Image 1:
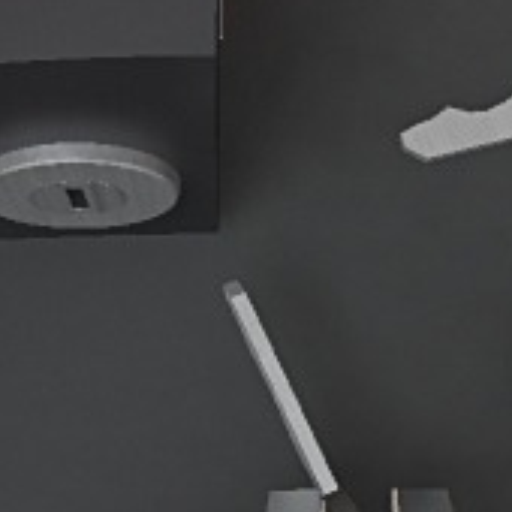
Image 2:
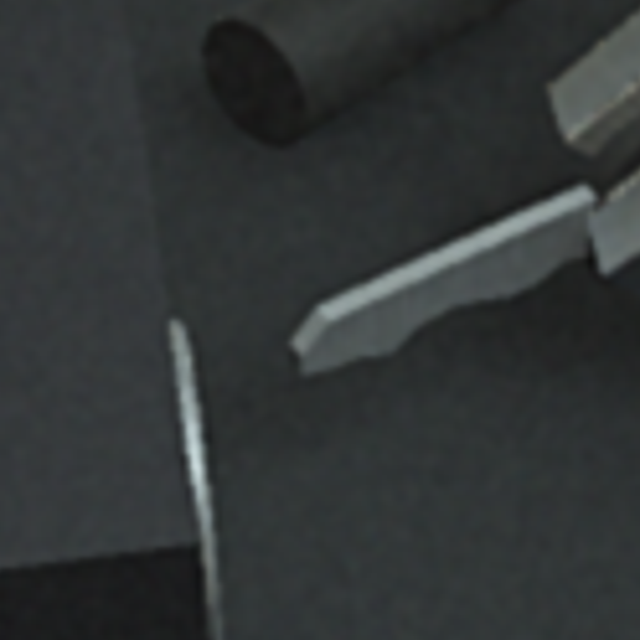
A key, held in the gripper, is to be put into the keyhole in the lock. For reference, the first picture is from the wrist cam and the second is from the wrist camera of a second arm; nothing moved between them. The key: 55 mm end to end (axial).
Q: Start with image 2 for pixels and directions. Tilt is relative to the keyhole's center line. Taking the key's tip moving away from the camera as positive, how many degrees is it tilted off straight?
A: -16°
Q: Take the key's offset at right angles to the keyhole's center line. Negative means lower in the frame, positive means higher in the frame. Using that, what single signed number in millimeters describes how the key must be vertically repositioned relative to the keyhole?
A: -10.6 mm
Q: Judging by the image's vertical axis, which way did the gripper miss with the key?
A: Up
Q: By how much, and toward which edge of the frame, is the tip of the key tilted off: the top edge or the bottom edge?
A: 19° toward the bottom edge
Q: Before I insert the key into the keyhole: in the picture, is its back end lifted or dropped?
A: Lifted
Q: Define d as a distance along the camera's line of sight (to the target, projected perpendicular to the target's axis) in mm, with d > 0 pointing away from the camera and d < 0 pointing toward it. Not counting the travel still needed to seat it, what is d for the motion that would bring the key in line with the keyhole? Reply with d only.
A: -20.7
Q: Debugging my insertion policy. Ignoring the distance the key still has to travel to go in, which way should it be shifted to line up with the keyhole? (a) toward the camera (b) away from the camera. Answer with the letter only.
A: a
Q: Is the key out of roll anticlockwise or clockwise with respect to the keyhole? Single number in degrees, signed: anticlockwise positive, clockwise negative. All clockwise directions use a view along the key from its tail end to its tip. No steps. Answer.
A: 0
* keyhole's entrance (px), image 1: (77, 198)
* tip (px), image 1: (229, 285)
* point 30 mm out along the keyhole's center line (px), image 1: (72, 404)
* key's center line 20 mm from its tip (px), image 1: (287, 405)
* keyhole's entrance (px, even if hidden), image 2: (199, 491)
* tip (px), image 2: (296, 359)
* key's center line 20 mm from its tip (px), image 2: (470, 276)
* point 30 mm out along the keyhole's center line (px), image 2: (550, 451)
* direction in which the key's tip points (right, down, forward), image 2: [-0.81, 0.48, -0.34]
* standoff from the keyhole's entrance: 11.3 mm
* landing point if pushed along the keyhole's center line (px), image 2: (175, 373)
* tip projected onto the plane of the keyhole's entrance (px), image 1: (230, 213)
